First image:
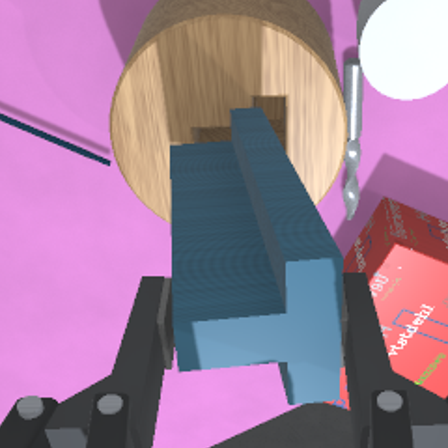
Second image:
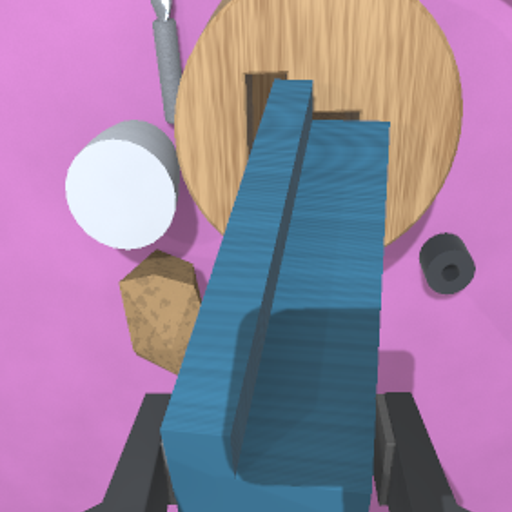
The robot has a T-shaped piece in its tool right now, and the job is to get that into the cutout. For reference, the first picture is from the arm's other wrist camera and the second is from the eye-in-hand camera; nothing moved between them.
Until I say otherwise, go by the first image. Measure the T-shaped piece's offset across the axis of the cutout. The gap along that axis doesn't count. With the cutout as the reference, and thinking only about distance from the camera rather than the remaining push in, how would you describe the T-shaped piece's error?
Further from the camera than the target
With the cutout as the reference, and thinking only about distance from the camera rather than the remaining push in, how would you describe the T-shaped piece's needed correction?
Closer to the camera
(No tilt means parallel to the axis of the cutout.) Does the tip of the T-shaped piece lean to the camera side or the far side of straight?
It leans to the far side, by 12°.
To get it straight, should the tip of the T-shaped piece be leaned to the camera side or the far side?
Lean it 12° to the camera side.
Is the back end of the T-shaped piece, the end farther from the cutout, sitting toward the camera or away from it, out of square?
Toward the camera
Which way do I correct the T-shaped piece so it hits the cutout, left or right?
right
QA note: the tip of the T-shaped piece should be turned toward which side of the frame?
Right
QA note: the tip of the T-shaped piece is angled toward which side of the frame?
Left
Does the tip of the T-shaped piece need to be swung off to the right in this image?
Yes.
